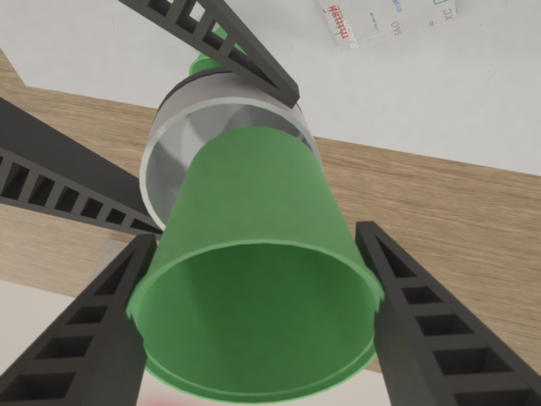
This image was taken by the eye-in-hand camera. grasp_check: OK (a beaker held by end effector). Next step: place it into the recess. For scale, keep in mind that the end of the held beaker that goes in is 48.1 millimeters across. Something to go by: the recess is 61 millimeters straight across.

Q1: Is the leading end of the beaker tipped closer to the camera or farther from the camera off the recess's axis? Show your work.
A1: Leading end at (255, 187)
50 mm back along its center line: (258, 298)
If it were straight, that would be at (269, 289)
The difference has a component of 8.1 px farther from the camera
At about 2.77 px/mm, that's 8.1 / 2.77 = 2.9 mm
Its back end leans asin(2.9 / 50) = 3° that way, so its leading end points closer to the camera
Answer: closer
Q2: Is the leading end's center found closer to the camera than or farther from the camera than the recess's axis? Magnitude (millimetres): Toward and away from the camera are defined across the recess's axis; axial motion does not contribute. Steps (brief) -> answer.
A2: Leading end at (255, 187), recess at (233, 185)
Gap along the axis ≈ 2.2 mm
Pushed straight in, it lands at (254, 184)
Its miss has a component of 1.1 px farther from the camera
Scale that way ≈ 2.4 px/mm
Offset = 1.1 / 2.4 = 0.5 mm
Answer: farther, 0.5 mm
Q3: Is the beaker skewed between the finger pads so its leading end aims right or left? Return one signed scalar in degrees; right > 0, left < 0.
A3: 0
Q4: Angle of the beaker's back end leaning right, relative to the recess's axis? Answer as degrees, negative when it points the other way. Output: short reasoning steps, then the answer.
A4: Leading end at (255, 187)
50 mm back along its center line: (258, 298)
If it were straight, that would be at (269, 289)
The difference has a component of 12.4 px left
At about 3.88 px/mm, that's 12.4 / 3.88 = 3.2 mm
Its back end leans asin(3.2 / 50) = 4° that way, so its leading end points right
Answer: -4
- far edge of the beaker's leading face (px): (259, 238)
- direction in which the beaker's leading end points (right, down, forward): [-0.05, -0.60, 0.80]
